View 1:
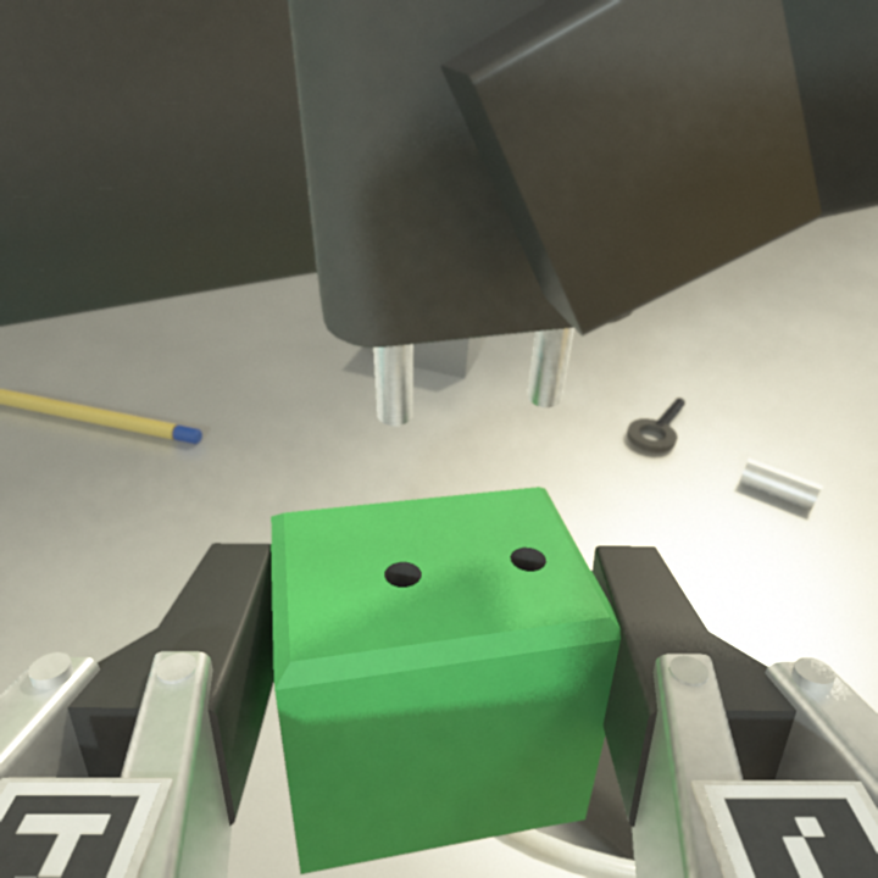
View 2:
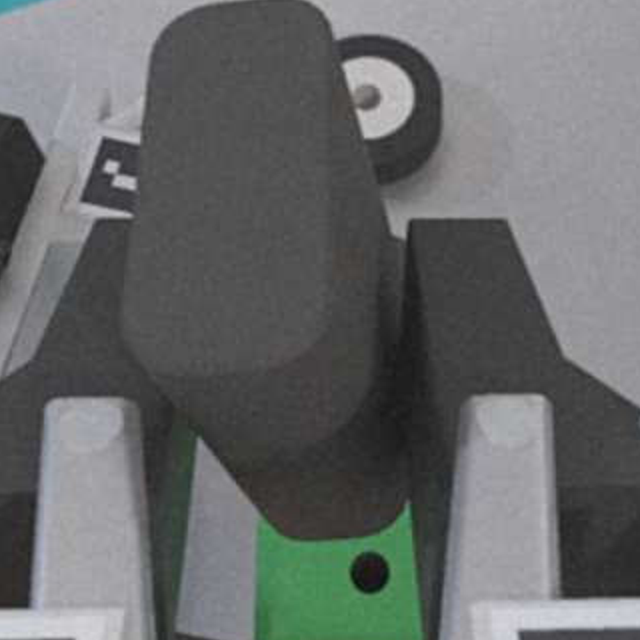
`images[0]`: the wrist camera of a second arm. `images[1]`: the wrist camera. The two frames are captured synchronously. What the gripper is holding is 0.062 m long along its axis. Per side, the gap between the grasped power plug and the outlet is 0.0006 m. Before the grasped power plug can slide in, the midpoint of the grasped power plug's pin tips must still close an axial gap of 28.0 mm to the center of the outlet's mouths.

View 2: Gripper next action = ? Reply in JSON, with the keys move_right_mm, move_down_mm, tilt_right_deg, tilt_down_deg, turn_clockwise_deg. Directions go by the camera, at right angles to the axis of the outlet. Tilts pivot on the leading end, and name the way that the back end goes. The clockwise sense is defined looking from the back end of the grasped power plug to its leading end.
{"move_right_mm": 1.8, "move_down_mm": 1.2, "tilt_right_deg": 10, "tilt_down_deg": 2, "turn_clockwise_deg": 0}
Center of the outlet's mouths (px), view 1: (466, 566)
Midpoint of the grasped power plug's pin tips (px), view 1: (470, 408)
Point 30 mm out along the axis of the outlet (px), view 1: (478, 387)
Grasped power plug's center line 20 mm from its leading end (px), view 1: (480, 263)
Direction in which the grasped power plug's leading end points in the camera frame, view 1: [-0.02, 0.73, 0.68]
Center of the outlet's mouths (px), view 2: (368, 498)
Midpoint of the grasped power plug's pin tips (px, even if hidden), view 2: (358, 427)
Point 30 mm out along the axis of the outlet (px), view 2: (373, 433)
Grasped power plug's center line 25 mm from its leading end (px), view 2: (319, 345)
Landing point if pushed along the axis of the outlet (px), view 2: (355, 489)
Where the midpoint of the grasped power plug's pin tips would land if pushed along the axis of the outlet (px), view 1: (460, 575)
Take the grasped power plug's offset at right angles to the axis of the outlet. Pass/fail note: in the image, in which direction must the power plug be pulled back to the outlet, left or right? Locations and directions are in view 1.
Right
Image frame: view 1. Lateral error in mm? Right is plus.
-0.8 mm
